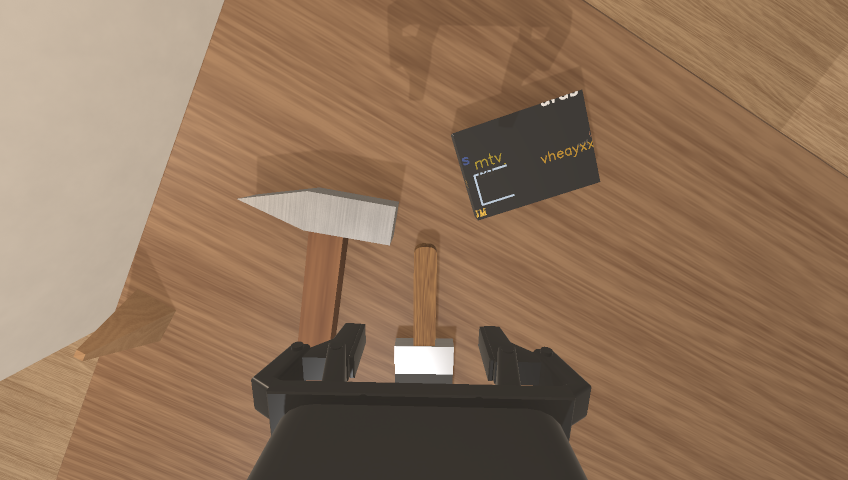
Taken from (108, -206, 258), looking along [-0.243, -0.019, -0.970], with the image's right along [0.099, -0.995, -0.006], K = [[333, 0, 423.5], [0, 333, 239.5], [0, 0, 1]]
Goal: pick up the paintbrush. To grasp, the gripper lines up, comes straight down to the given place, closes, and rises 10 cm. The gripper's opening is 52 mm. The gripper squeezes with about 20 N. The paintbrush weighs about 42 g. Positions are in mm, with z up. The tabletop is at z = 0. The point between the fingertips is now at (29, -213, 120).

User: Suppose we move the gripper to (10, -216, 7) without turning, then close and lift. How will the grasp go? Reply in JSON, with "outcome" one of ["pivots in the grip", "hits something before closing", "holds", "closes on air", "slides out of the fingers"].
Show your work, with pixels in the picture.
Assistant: Open fingertips: (393, 282) and (458, 283)
Their height above the table: 7 mm
Way in: clear.
The fingers overlap it by 5 mm from their tips.
Width at the pads: 17 mm
Once gripped, the pads press on it head-on.
Weight: about 42 g
Center of mass: (424, 350), 61 mm horizontally from the middle of where it's gripped
The pads can hold that.
Answer: {"outcome": "holds"}

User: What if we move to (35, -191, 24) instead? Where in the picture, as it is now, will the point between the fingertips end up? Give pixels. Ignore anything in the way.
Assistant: (395, 257)

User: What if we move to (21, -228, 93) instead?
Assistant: (448, 325)

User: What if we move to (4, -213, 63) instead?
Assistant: (419, 323)

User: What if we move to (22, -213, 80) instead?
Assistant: (421, 309)
